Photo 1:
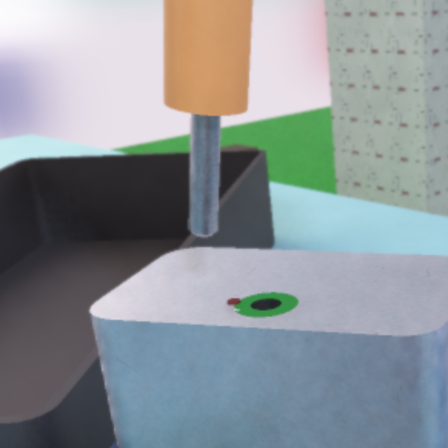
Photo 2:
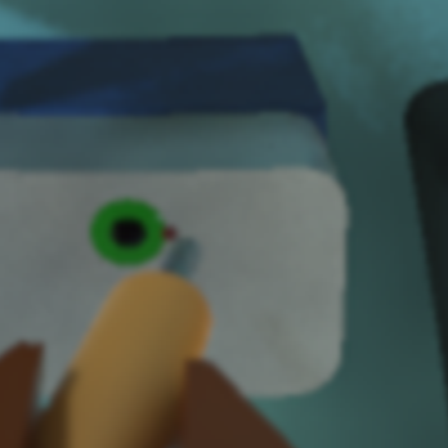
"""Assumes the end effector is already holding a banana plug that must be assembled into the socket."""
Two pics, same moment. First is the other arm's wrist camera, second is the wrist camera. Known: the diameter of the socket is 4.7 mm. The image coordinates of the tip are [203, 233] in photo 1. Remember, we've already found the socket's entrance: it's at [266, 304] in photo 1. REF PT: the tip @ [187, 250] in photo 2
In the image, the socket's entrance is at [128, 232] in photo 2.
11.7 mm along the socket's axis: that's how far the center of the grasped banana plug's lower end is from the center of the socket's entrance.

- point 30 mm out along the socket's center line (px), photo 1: [244, 97]
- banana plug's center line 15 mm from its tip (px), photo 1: [205, 128]
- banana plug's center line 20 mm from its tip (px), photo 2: [153, 327]
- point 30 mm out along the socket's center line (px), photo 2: [115, 347]
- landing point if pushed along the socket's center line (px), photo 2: [186, 212]
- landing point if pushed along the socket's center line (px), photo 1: [213, 309]
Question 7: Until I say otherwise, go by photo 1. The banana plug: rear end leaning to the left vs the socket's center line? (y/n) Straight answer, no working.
no
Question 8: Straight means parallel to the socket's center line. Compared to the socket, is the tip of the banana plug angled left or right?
Left.
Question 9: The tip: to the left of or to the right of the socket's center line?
left
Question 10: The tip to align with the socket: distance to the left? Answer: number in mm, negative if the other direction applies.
-7.8
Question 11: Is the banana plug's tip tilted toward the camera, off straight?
No.
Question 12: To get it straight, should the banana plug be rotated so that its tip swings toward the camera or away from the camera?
Toward the camera
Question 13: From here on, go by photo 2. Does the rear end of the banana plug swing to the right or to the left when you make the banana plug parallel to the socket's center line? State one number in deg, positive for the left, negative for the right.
-10
